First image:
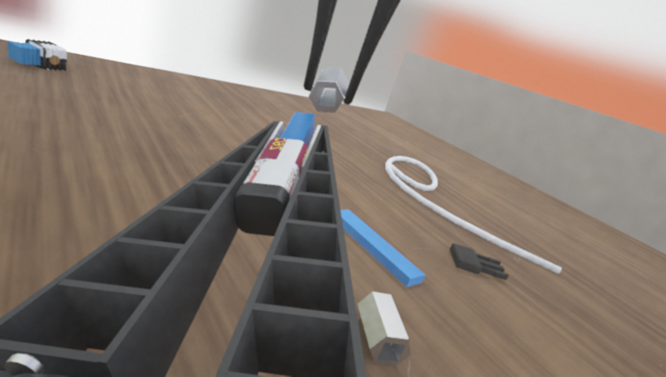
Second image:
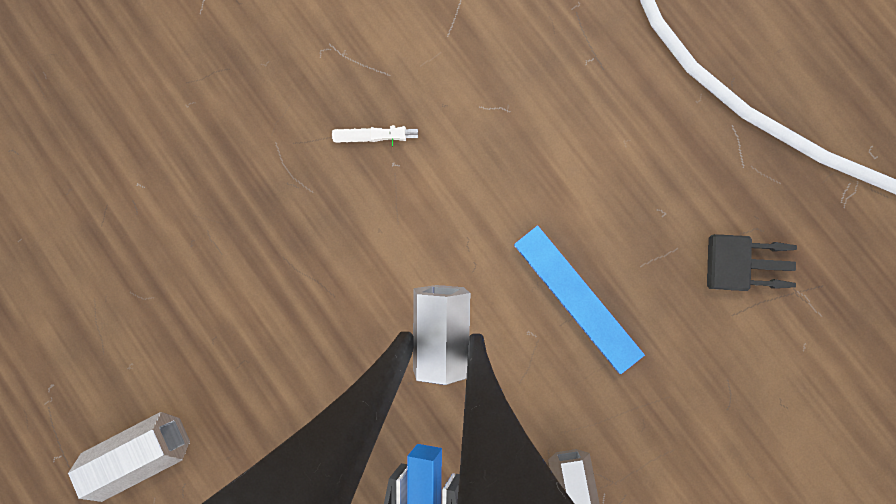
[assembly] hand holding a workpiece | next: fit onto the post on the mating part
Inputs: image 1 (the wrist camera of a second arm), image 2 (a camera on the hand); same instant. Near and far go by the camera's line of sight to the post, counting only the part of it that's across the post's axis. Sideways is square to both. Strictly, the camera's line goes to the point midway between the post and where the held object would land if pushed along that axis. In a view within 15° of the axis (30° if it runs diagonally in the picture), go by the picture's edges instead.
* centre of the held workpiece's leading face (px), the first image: (326, 97)
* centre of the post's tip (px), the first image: (304, 122)
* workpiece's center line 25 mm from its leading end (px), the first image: (332, 83)
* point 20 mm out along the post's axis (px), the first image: (311, 107)
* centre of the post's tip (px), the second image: (425, 452)
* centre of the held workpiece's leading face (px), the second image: (440, 374)
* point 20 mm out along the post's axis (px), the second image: (425, 396)
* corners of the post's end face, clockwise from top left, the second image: (417, 443), (442, 448), (433, 461), (407, 456)
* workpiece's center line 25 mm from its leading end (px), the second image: (441, 300)
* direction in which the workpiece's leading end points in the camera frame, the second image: [-0.01, 0.99, 0.12]
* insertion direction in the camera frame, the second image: [-0.01, 0.99, 0.12]
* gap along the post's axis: 30 mm
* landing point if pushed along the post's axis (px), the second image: (439, 459)
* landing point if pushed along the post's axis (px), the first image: (318, 117)

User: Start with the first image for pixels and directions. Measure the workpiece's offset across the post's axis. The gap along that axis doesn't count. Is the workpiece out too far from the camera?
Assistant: No

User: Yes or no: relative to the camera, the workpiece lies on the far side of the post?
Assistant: No

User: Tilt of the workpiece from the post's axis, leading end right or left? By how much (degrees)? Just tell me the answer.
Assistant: 0.0°

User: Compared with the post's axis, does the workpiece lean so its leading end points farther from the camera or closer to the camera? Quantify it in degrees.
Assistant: 0.0°
